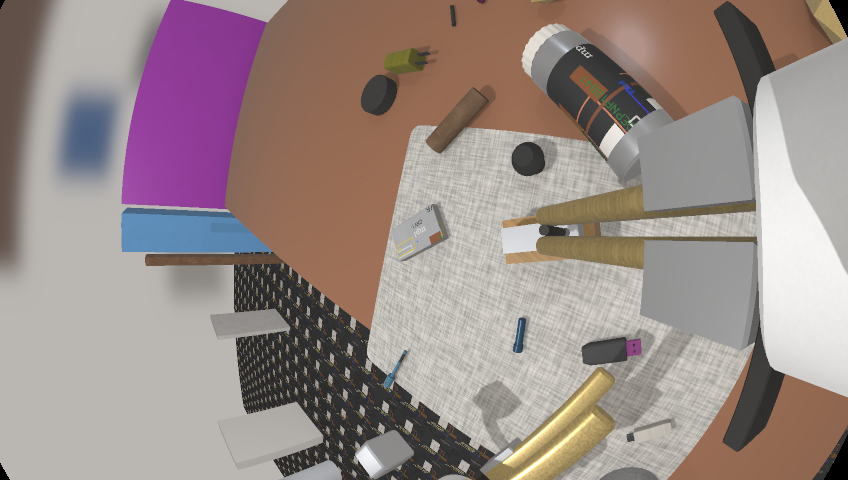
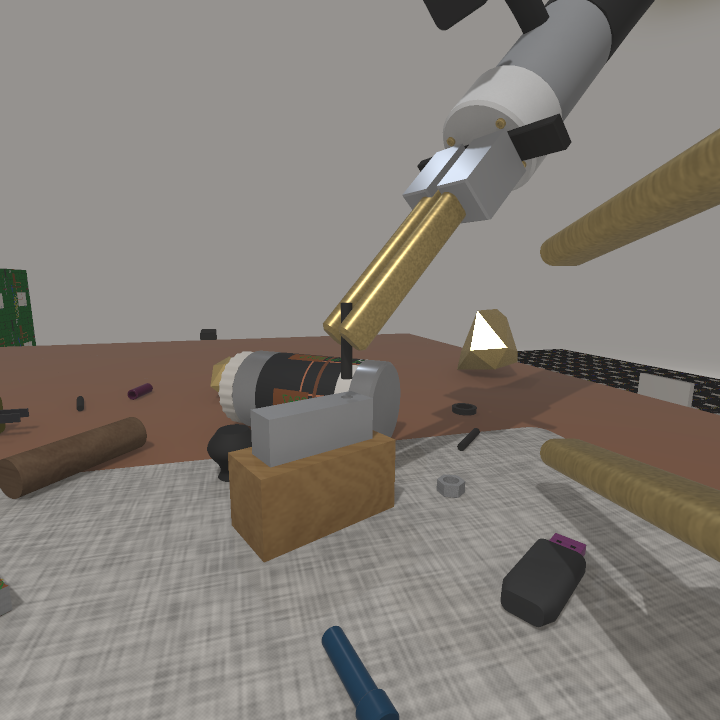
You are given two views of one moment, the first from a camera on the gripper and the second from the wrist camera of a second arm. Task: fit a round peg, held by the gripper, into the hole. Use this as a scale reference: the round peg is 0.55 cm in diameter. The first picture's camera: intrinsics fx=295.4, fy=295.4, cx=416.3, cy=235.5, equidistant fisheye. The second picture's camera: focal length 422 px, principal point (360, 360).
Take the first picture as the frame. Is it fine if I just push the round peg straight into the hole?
Yes. It's lined up and straight, so guide it straight in.
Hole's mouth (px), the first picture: (565, 232)
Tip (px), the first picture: (561, 232)
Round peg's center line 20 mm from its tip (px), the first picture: (552, 231)
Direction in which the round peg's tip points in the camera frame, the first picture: [0.68, 0.02, 0.74]
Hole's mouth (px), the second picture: (346, 396)
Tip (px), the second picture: (346, 378)
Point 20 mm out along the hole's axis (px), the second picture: (346, 356)
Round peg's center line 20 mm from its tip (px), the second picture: (346, 336)
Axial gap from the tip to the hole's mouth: 9.3 mm
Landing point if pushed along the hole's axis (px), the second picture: (346, 396)
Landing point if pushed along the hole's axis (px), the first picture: (565, 232)
